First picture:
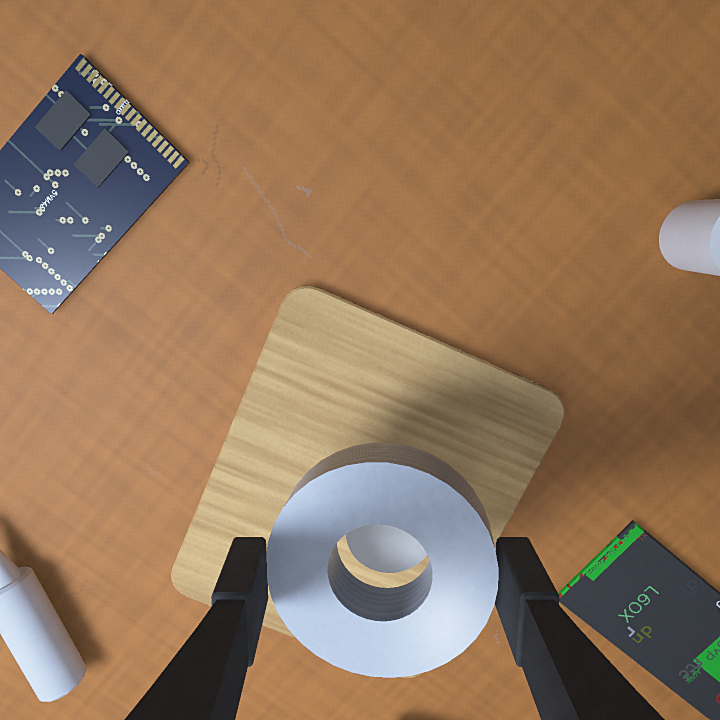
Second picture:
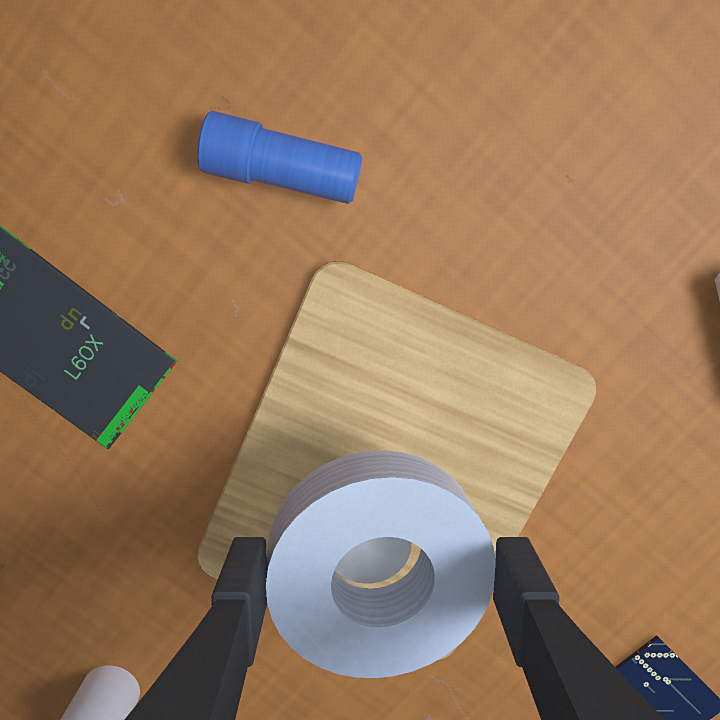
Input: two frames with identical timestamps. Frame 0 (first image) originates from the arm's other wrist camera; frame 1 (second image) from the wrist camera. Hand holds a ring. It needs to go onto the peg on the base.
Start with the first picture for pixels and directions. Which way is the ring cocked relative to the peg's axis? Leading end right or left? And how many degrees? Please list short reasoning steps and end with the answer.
Leading end at (384, 543)
10 mm back along its center line: (381, 562)
If it were straight, that would be at (385, 564)
The difference has a component of 4.4 px left
At about 3.97 px/mm, that's 4.4 / 3.97 = 1.1 mm
Its rear end leans asin(1.1 / 10) = 6° that way, so its leading end points right
So: 6° right
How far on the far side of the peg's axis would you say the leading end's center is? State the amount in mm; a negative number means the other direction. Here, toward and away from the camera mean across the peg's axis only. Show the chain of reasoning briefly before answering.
The first picture: leading end at (384, 543), peg at (390, 533)
The second picture: leading end at (374, 547), peg at (367, 544)
Let g be the gap along the axis, d the offset away from the first picture's camera, and s the offset to the right in the first picture
s ≈ -1.9 mm
In the first picture it looks 2.6 mm out along the axis: 0.48 g + 0.88 d + 0.01 s = 2.6
In the second picture it looks 0.9 mm out along the axis: 0.49 g - 0.87 d + 0.06 s = 0.9
Solving: g = 3.7 mm, d = 0.9 mm
So: 0.9
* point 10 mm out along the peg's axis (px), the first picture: (392, 552)
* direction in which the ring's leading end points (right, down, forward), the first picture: [0.12, -0.19, 0.98]
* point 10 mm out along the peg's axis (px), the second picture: (367, 564)
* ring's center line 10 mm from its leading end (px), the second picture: (379, 569)
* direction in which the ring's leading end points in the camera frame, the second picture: [-0.12, -0.29, 0.95]
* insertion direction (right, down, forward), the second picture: [0.00, -0.24, 0.97]
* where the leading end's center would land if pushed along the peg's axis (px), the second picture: (373, 540)
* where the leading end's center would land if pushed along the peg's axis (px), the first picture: (383, 536)
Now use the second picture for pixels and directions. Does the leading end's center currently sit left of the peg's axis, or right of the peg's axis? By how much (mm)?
1.9 mm right
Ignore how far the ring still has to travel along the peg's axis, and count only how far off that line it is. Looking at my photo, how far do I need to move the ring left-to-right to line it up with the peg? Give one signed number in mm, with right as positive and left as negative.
-1.9 mm
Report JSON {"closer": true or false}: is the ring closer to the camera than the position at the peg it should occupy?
{"closer": true}
